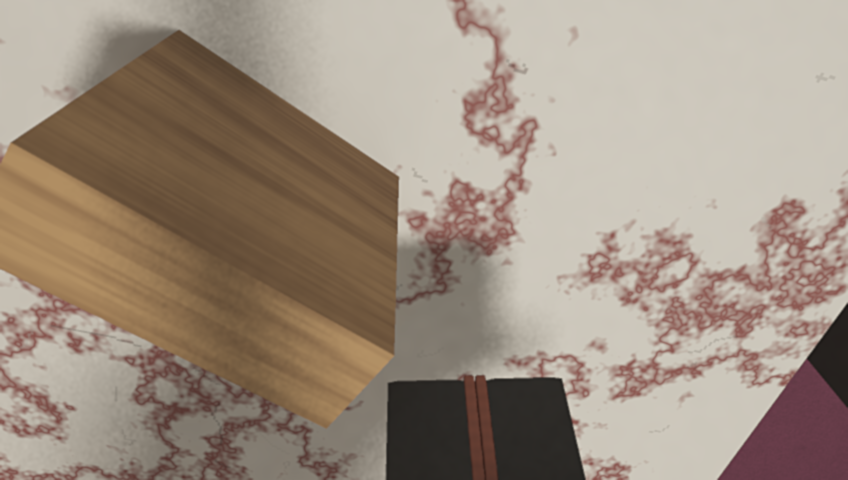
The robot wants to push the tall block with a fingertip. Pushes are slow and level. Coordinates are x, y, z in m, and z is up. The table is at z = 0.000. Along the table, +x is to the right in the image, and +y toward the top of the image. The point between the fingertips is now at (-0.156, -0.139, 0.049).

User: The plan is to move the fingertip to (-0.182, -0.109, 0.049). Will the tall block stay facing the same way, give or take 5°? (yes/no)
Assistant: no
